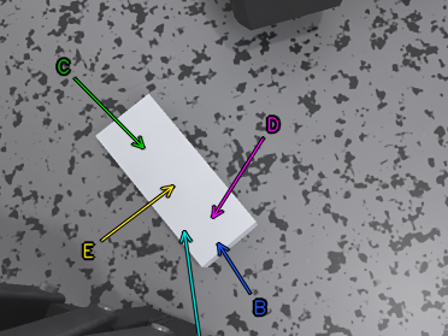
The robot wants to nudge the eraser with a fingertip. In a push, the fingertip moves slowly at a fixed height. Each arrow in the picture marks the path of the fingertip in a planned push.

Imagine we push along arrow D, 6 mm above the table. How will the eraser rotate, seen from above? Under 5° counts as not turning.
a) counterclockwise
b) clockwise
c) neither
b
